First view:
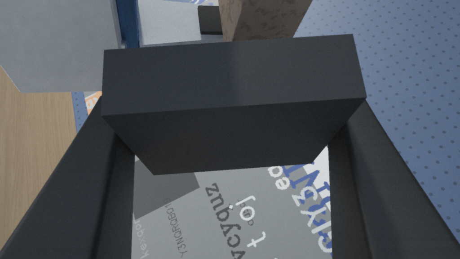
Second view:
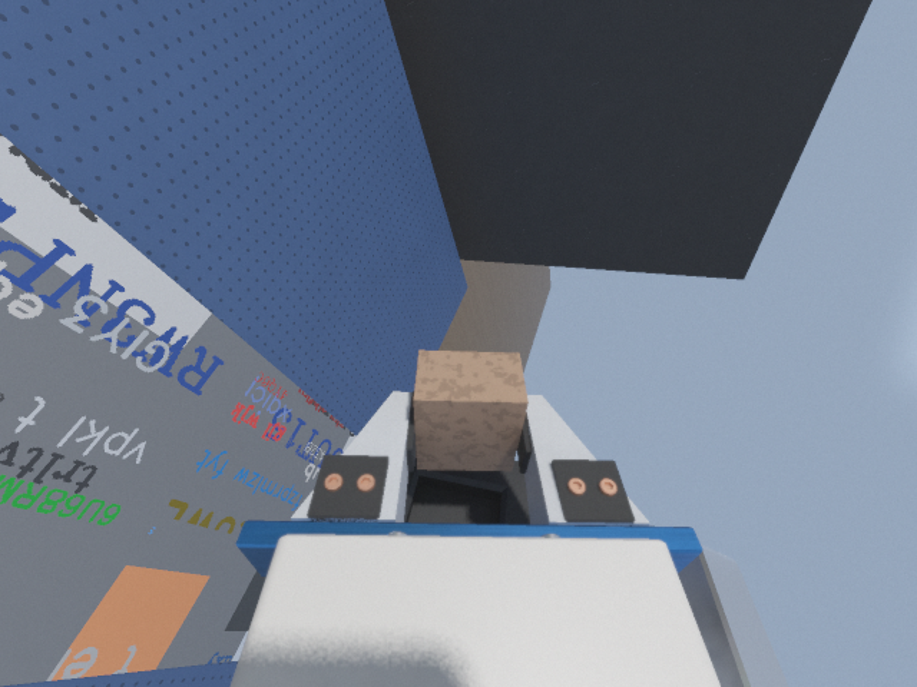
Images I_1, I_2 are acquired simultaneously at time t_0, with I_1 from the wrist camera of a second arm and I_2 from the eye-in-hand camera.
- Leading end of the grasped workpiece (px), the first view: x=266, y=31
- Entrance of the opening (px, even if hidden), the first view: x=236, y=96
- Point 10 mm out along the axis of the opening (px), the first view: x=233, y=67
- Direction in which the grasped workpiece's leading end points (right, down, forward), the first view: [0.12, 0.92, -0.37]
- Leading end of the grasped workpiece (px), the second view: x=464, y=444
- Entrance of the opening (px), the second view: x=455, y=507
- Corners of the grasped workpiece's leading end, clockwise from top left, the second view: x=421, y=420, x=506, y=422, x=511, y=471, x=417, y=469
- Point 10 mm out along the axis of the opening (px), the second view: x=457, y=493
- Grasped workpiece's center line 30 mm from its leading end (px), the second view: x=468, y=389
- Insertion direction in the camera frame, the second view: [-0.08, 0.78, 0.62]
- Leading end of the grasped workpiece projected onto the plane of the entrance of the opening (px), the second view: x=459, y=479
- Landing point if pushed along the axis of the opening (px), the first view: x=274, y=95

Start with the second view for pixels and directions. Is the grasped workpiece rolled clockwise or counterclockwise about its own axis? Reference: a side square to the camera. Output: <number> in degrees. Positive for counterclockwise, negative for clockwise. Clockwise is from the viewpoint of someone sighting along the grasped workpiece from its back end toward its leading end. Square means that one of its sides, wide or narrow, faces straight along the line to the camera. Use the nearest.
+5.0

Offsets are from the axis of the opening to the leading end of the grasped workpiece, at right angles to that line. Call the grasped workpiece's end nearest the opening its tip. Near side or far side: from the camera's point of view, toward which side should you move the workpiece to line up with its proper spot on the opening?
Near side

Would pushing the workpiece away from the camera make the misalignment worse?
Yes

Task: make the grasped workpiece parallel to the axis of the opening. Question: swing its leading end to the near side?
Yes

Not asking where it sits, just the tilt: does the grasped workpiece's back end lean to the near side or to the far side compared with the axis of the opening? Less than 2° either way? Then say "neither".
Near side

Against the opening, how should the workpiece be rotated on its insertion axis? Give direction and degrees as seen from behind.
Clockwise 10.3°

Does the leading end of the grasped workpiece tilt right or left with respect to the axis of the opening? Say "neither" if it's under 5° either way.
neither

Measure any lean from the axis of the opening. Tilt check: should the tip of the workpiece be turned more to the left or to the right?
left

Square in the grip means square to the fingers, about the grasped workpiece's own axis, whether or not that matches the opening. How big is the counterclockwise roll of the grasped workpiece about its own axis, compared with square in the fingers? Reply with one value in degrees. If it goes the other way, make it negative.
0.0
